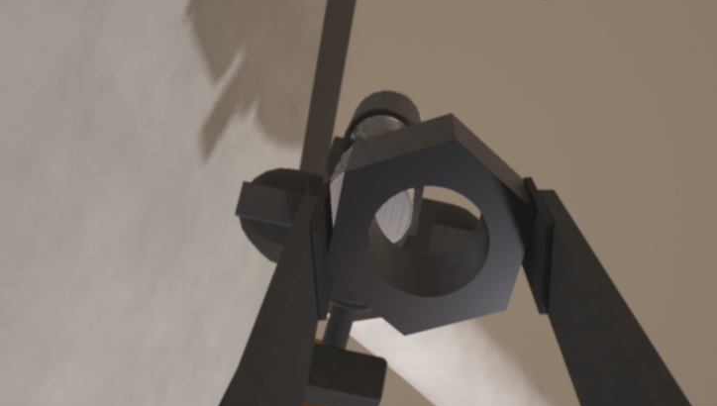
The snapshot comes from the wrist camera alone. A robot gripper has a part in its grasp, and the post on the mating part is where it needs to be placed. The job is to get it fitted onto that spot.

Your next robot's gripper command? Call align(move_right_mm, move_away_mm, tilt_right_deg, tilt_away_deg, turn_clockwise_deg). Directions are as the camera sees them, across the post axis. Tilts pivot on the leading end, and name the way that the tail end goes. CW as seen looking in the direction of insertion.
align(-14.4, 9.4, 0, -3, 0)
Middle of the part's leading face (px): [427, 206]
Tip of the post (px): [367, 210]
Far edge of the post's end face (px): [363, 248]
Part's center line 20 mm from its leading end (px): [428, 242]
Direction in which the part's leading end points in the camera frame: [0.03, -0.39, 0.92]
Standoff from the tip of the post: 1.96 cm
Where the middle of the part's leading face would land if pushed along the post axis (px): [427, 181]
